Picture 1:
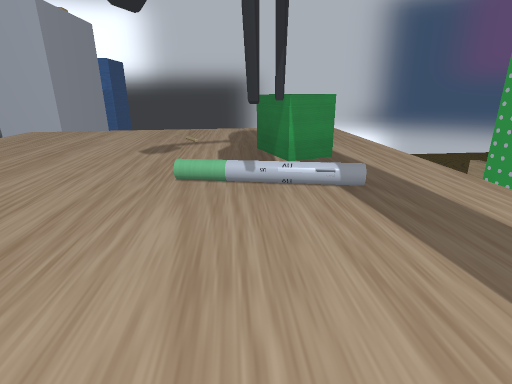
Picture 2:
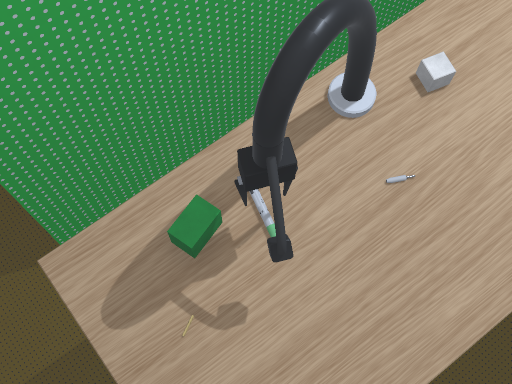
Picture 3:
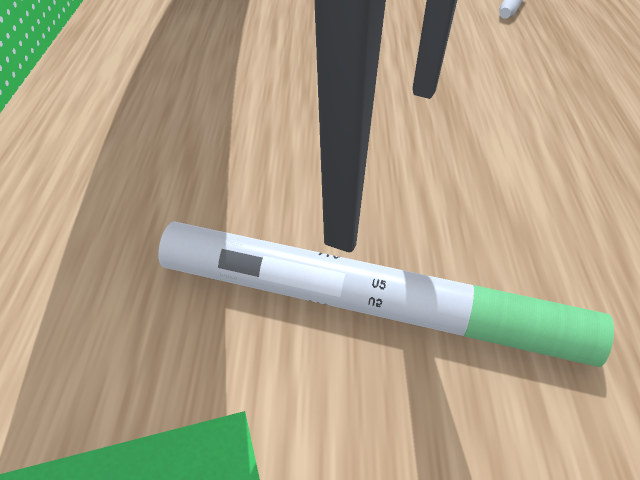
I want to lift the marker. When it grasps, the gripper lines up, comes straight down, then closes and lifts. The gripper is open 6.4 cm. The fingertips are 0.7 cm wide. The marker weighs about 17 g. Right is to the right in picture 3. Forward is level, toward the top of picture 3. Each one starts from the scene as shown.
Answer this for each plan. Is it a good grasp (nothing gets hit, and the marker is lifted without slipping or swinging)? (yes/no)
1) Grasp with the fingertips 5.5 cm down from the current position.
yes
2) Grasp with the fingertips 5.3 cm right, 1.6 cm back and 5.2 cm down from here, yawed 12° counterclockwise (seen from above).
yes
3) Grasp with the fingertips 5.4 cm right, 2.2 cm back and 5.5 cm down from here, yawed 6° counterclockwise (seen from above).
yes
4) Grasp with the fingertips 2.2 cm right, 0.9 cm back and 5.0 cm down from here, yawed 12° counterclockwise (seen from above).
yes
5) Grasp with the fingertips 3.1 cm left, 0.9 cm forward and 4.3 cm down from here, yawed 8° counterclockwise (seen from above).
no
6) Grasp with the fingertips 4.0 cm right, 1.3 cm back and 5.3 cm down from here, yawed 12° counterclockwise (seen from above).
yes
